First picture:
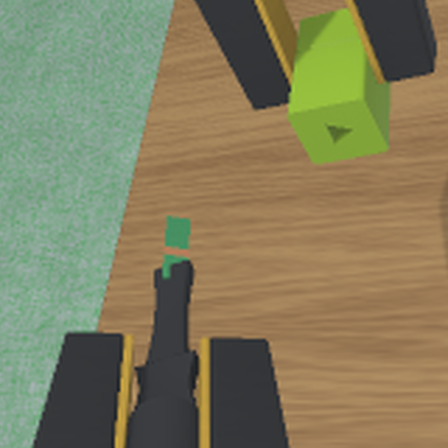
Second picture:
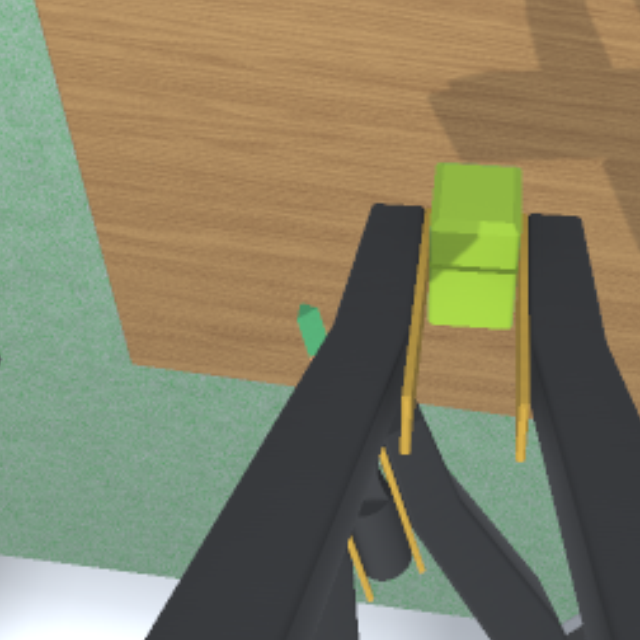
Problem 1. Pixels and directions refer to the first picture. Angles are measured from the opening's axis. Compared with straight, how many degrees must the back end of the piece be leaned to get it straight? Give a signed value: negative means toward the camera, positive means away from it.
+18°

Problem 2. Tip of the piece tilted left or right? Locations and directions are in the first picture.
Left

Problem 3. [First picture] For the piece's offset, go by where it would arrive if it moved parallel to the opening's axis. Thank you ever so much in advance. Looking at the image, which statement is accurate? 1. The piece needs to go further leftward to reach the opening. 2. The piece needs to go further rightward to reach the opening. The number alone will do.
2

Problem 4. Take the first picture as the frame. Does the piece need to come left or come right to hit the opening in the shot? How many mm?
Right, 23.3 mm

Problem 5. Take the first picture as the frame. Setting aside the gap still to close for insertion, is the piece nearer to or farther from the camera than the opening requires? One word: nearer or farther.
farther

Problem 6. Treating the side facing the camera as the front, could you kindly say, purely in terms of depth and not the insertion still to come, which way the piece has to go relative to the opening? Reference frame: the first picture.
Toward the front

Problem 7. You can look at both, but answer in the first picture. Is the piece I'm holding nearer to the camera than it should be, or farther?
It's farther than it should be.
